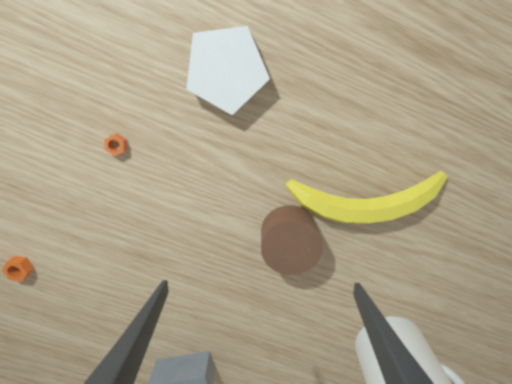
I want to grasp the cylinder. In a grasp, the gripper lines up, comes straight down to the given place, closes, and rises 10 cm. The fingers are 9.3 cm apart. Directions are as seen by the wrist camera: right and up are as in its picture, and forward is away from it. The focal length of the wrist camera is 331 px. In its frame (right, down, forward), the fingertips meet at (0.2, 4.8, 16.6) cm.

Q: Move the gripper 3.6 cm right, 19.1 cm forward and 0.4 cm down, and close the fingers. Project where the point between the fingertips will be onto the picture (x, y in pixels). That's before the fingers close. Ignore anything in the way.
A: (291, 239)

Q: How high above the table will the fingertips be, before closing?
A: 2.2 cm

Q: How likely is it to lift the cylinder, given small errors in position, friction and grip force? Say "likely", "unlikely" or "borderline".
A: likely

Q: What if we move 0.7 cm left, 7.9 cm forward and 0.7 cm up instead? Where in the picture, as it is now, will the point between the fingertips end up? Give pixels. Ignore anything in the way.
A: (250, 246)

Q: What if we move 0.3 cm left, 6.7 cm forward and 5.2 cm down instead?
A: (254, 332)

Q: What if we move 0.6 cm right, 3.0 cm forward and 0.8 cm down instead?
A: (269, 285)

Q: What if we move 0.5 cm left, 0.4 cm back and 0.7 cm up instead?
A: (251, 274)
